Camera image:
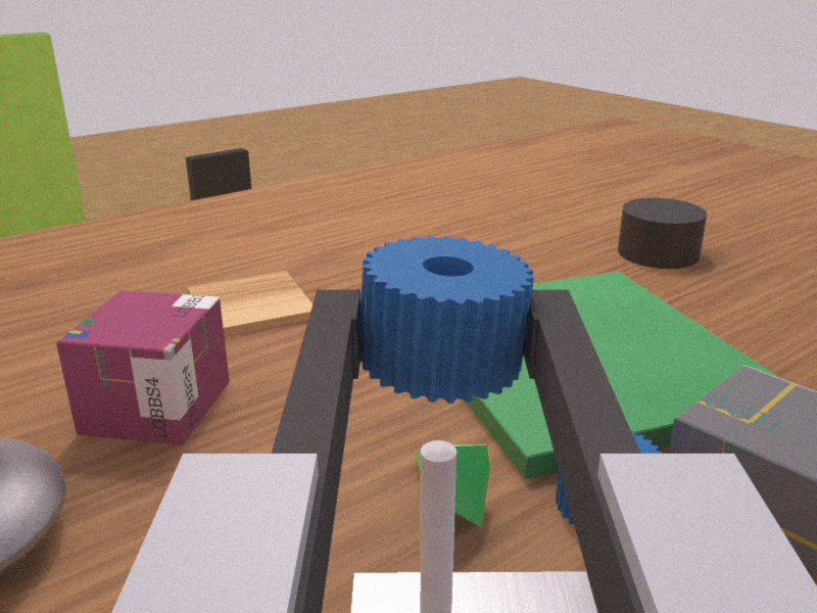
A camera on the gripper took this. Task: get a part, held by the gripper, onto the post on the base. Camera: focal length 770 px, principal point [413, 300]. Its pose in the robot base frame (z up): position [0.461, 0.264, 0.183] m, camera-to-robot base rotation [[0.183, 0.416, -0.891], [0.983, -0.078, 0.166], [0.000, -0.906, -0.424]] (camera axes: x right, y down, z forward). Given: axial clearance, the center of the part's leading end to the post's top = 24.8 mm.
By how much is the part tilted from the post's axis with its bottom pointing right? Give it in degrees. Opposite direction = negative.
-3.6
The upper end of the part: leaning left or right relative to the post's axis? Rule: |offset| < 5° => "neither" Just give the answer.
neither
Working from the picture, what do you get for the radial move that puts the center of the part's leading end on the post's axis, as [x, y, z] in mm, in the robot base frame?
[-0.4, 0.1, 0.0]
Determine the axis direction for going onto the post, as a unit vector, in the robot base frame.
[0.00, 0.00, -1.00]
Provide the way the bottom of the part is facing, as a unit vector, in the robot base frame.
[-0.01, -0.06, -1.00]
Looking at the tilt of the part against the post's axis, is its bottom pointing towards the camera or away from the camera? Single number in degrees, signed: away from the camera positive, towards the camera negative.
0.0
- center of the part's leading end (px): [440, 358]
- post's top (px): [438, 451]
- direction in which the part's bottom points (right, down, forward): [-0.06, 0.90, 0.42]
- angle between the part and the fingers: 89.9°
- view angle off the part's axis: 60.7°
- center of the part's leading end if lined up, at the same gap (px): [440, 358]
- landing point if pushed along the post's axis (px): [438, 451]
